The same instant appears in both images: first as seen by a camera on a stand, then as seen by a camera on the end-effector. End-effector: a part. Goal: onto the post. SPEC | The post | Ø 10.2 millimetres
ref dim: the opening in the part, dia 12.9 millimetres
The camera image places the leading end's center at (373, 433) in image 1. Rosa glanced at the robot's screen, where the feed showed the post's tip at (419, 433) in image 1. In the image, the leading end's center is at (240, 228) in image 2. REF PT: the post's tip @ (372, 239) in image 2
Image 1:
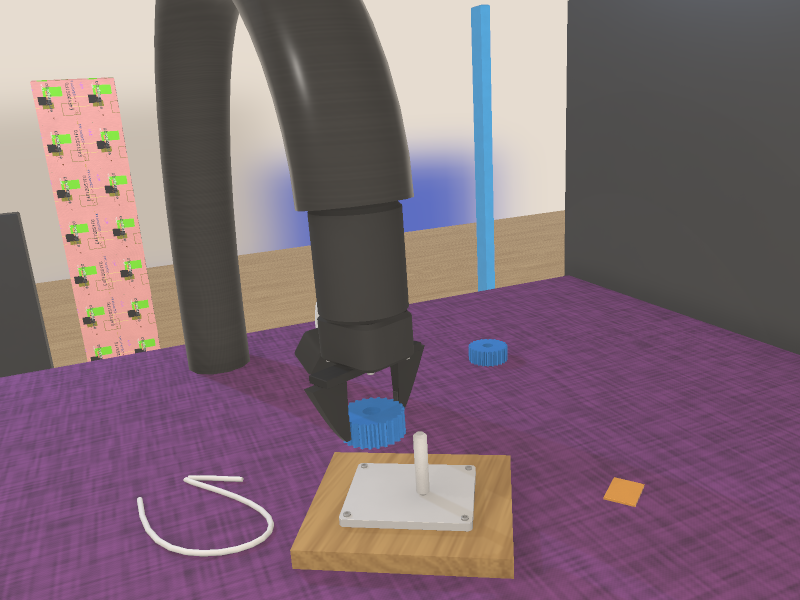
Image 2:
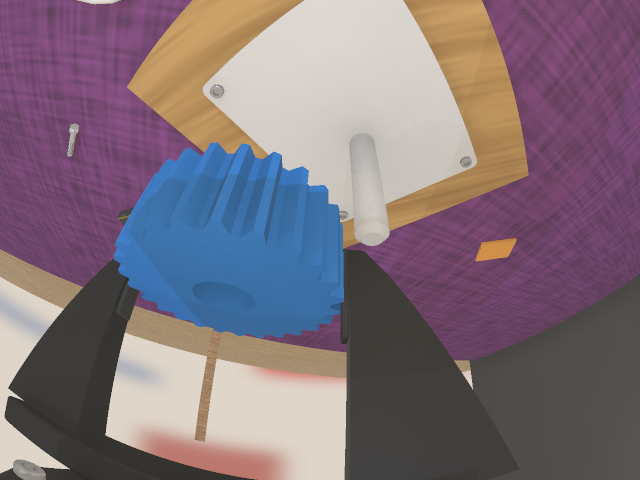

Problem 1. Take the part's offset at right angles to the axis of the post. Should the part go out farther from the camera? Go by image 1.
Yes

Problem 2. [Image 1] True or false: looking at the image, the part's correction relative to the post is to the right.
True

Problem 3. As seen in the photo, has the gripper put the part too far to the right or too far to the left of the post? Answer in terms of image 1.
It has put it too far to the left.
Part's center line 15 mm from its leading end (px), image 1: (371, 414)
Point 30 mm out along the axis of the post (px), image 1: (417, 396)
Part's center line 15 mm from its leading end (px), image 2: (226, 285)
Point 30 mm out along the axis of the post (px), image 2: (379, 343)
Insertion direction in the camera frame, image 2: [0.04, -0.80, 0.60]
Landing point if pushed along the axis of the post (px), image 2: (248, 200)
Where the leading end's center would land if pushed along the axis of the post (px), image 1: (374, 444)
